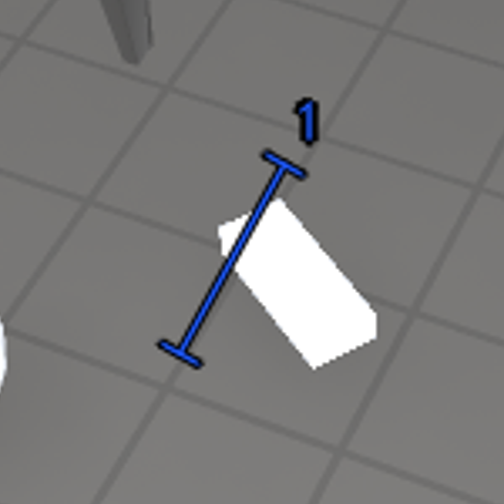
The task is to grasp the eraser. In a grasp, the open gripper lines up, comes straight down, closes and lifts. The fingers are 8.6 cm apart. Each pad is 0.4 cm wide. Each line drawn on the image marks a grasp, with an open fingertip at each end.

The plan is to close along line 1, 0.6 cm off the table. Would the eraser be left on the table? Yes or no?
Yes
